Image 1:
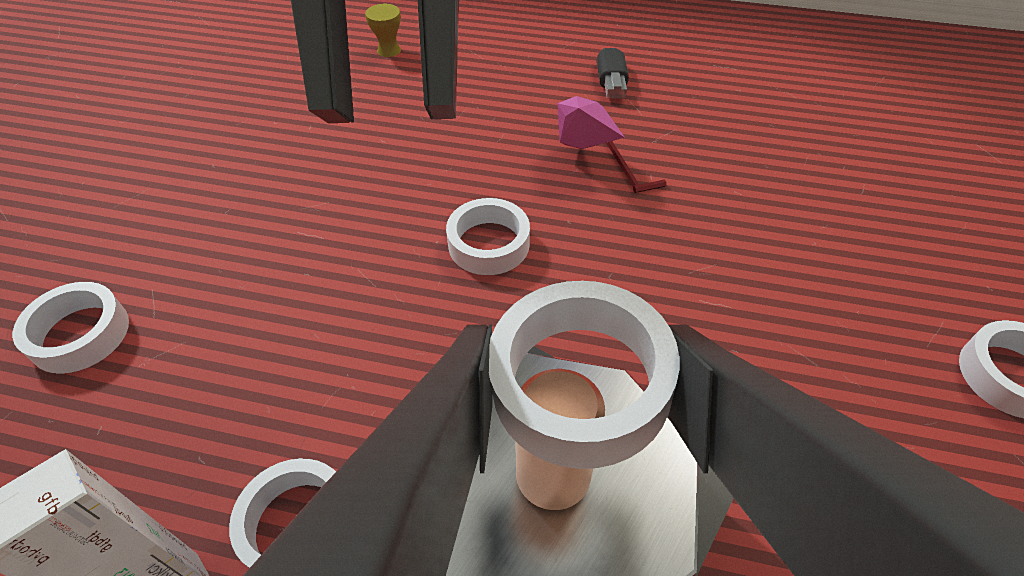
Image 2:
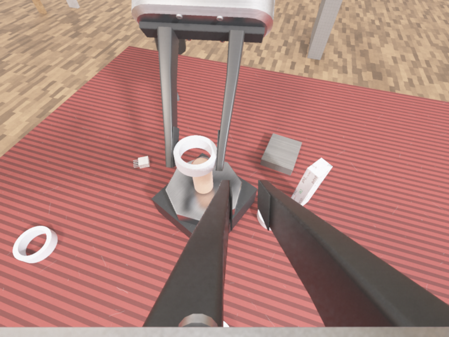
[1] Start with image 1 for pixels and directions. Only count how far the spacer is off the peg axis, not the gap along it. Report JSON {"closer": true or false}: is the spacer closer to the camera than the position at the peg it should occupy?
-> {"closer": false}
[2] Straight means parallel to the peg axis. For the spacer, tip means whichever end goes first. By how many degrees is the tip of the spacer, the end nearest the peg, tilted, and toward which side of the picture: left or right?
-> 3° to the right
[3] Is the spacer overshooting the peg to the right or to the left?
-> right
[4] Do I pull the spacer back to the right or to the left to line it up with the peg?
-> left
